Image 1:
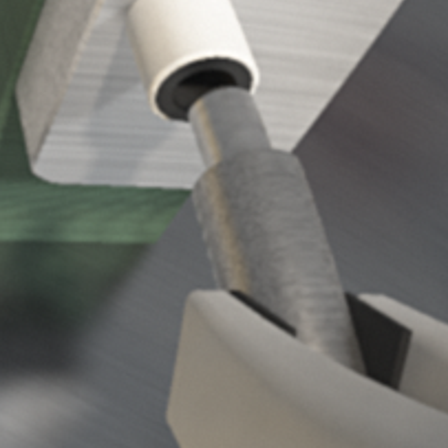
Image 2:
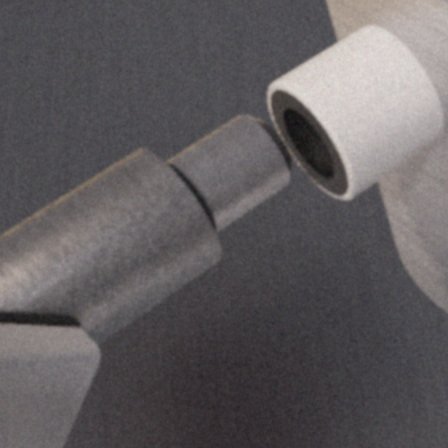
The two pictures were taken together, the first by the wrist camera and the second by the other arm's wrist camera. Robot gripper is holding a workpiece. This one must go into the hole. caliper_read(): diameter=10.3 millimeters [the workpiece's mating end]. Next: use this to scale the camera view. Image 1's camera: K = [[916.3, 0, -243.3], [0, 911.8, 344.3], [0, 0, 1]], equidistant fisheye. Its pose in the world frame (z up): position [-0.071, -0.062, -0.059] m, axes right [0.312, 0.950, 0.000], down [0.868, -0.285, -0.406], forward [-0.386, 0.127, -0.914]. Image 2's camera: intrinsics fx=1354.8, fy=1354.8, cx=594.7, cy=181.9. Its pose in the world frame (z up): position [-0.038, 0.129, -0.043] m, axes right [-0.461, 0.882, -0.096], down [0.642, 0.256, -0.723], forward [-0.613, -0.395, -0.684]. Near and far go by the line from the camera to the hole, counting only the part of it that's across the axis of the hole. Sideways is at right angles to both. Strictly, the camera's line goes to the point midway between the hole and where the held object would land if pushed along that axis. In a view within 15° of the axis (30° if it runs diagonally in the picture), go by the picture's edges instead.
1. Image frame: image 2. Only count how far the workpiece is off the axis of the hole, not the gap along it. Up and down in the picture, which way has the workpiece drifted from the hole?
Up

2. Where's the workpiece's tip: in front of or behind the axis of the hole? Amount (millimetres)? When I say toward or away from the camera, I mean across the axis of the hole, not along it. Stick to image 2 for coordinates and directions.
In front, 1.8 mm

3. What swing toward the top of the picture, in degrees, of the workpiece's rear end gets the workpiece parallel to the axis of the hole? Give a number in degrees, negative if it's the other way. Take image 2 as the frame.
1

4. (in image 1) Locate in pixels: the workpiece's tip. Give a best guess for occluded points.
[218, 101]

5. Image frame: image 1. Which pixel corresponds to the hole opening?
[204, 90]

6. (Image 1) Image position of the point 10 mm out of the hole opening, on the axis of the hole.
[222, 144]

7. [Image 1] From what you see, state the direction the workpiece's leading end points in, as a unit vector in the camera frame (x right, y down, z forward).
[-0.03, -0.91, 0.41]

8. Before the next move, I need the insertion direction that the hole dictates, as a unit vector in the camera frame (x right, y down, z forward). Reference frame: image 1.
[-0.01, -0.91, 0.41]

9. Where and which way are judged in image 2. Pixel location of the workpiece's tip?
[273, 143]

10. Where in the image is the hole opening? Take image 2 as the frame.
[309, 143]

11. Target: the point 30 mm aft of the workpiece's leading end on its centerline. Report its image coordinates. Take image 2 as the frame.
[61, 283]

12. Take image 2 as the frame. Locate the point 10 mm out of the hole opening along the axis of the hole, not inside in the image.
[244, 185]

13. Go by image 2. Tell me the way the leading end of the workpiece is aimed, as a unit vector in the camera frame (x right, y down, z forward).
[0.69, -0.54, 0.47]

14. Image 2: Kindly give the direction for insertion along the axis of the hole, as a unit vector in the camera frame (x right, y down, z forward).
[0.71, -0.53, 0.46]

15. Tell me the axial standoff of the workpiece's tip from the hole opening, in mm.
4.5 mm

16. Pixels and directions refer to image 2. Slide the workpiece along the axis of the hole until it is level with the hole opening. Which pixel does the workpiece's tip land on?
[302, 125]

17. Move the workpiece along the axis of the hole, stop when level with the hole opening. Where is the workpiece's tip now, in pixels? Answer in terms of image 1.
[210, 78]
